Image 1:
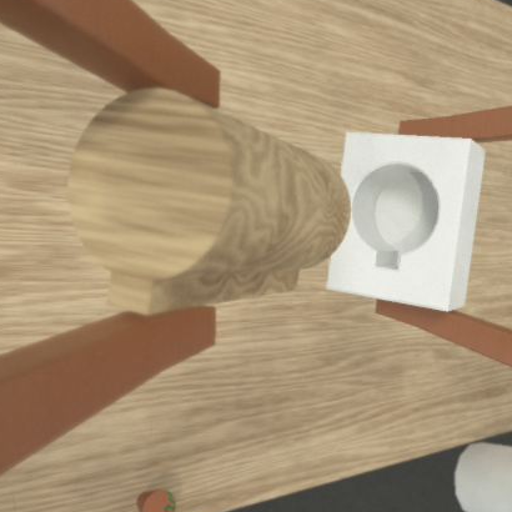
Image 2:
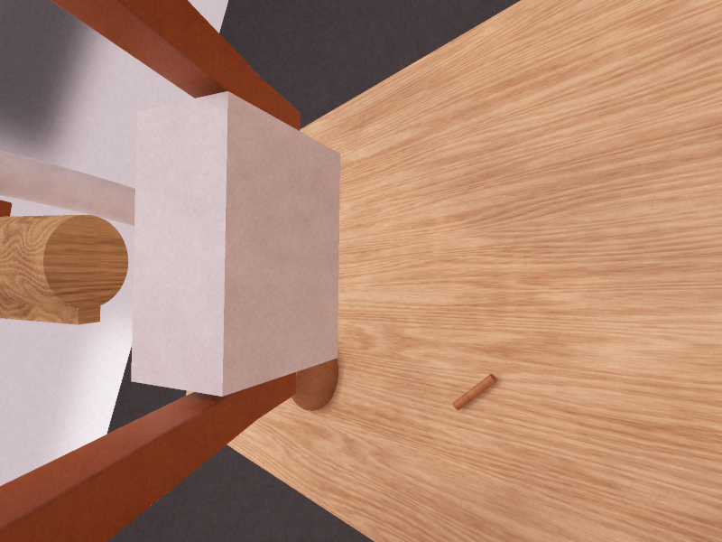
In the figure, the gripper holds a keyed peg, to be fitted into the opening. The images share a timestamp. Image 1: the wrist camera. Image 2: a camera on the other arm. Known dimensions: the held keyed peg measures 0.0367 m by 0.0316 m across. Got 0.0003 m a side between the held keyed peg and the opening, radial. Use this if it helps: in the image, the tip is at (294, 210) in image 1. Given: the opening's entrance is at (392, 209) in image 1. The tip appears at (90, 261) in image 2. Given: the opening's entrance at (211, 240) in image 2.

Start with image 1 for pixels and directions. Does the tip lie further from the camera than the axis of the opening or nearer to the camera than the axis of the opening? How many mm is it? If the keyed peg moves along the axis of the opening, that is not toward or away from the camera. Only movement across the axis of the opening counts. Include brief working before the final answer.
Image 1: tip at (294, 210), opening at (392, 209)
Image 2: tip at (90, 261), opening at (211, 240)
Let g be the gap along the axis, d the offset away from image 1's camera, and s the offset downward in image 1
s ≈ 5.3 mm
In image 1 it looks 25.6 mm out along the axis: 0.33 g + 0.94 d - 0.04 s = 25.6
In image 2 it looks 39.2 mm out along the axis: 0.72 g - 0.7 d + 0.05 s = 39.2
Solving: g = 60.2 mm, d = 6.3 mm
Final answer: 6.3 mm further
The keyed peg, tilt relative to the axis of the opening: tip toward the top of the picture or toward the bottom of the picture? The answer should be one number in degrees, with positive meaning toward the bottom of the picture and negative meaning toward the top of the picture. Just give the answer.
1
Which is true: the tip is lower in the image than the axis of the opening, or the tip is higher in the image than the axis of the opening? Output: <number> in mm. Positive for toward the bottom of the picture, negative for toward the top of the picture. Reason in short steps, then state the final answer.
Tip at (294, 210), opening at (392, 209)
Gap along the axis ≈ 60.2 mm
Pushed straight in, it lands at (374, 221)
Its miss has a component of 15.0 px toward the bottom of the picture
Scale that way ≈ 2.82 px/mm
Offset = 15.0 / 2.82 = 5.3 mm
Final answer: 5.3
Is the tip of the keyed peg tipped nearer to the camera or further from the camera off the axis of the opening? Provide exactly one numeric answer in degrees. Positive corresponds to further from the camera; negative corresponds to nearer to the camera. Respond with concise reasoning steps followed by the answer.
If it were straight, the keyed peg would be seen about 28° from end-on
It's seen about 22° from end-on
Its back end leans 28 - 22 = 6° nearer to the camera, so its tip points further from the camera
Final answer: 6
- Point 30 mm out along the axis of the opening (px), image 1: (361, 202)
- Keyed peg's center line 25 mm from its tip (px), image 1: (254, 203)
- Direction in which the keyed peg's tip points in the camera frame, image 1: [0.34, 0.02, 0.94]
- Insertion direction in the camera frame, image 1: [0.45, 0.02, 0.89]
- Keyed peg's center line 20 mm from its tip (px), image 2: (47, 260)
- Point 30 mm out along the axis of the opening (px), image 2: (134, 243)
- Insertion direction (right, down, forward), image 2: [0.90, 0.00, -0.43]
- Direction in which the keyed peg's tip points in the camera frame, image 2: [0.95, 0.02, -0.32]
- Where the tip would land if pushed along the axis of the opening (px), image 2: (227, 260)
